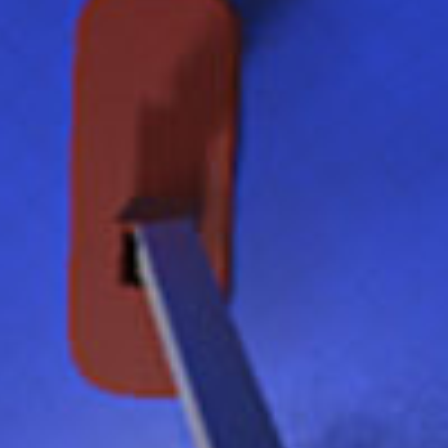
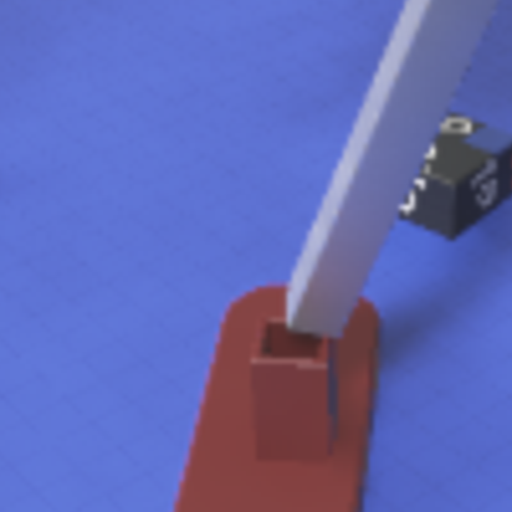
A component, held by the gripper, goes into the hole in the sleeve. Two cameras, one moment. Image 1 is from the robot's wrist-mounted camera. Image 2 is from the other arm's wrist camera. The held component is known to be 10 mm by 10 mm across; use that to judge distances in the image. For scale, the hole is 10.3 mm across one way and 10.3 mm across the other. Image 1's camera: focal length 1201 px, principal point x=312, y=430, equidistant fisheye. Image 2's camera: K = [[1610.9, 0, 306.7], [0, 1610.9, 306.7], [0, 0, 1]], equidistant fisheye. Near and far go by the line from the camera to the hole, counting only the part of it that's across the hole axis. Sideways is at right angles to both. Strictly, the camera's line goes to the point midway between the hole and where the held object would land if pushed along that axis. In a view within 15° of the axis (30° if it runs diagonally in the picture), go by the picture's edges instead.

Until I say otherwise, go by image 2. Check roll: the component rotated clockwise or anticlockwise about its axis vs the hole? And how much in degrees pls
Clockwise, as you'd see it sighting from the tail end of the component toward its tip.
Anticlockwise, 7°
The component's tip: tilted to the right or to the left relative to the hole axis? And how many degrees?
Left, 16°
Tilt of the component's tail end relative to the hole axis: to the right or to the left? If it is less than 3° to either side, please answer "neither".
Right
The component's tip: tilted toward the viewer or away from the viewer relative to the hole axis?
Away
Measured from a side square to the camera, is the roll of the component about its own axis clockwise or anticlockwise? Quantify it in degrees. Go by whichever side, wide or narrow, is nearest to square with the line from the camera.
Can't tell exactly from this view: somewhere between 1° anticlockwise and 37° anticlockwise. A closer look or another angle would help.
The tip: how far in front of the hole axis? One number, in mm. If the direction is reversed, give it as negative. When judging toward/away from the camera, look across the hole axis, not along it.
-3
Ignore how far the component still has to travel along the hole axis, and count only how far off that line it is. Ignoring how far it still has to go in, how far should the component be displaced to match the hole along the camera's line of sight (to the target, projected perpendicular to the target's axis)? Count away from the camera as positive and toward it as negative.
-3 mm
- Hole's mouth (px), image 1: x=149, y=259
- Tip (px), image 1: x=166, y=245
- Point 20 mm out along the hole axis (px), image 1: x=132, y=290
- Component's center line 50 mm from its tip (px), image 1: x=228, y=418
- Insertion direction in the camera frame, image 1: [0.01, -0.39, 0.92]
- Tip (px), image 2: x=314, y=310
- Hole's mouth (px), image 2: x=293, y=338
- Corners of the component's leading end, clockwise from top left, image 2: x=288, y=283, x=342, y=293, x=340, y=338, x=286, y=329
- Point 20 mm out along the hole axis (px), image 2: x=289, y=245
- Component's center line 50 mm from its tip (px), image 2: x=395, y=128
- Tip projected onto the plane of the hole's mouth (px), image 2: x=315, y=327
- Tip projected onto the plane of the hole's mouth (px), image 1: x=169, y=240
